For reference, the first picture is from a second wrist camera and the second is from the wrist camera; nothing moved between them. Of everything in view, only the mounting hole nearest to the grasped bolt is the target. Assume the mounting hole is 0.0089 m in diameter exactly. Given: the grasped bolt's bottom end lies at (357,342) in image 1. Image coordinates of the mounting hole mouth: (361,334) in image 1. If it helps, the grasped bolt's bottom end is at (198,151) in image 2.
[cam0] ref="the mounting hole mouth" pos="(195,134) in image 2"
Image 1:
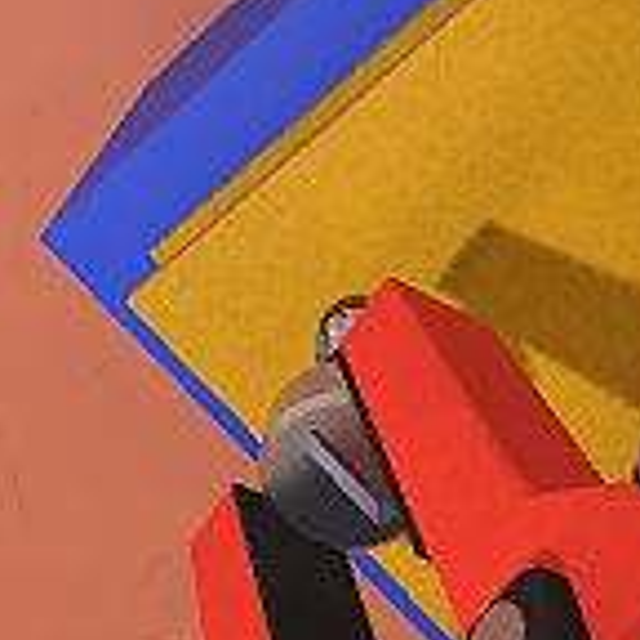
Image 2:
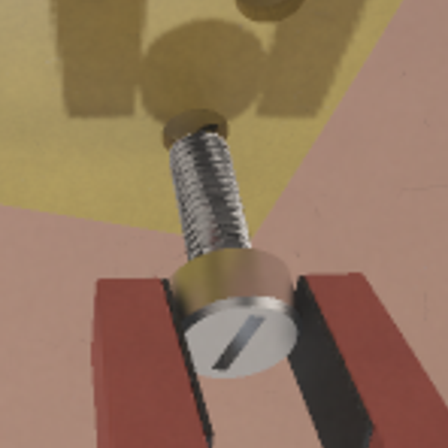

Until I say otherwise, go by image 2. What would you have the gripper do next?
It's lined up and straight, so slide it straight in.
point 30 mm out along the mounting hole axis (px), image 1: (352,464)
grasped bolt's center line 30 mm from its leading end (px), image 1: (347,475)
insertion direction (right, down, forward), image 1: [0.24, -0.37, 0.90]
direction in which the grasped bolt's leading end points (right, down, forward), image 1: [0.24, -0.37, 0.90]
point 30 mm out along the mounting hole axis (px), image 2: (235,319)
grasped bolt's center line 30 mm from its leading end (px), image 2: (237,341)
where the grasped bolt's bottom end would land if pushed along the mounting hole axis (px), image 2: (194,136)
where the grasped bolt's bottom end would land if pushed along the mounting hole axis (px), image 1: (358,332)
